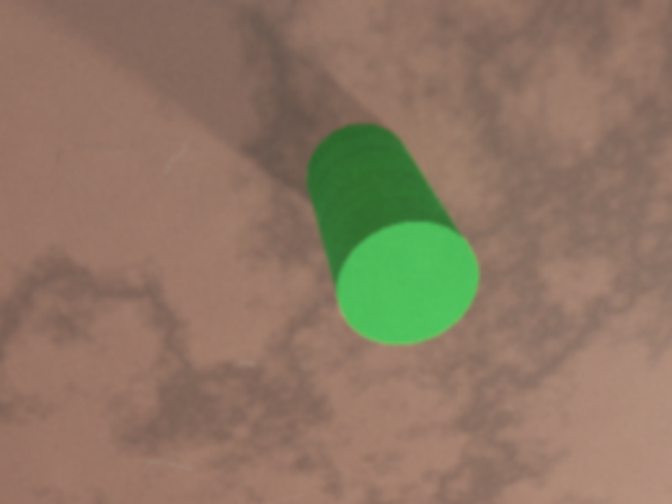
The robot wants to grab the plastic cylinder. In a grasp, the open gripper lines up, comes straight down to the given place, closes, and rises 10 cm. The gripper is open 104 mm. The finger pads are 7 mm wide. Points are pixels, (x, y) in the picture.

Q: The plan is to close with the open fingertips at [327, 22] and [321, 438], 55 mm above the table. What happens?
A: It slips out as the fingers close.
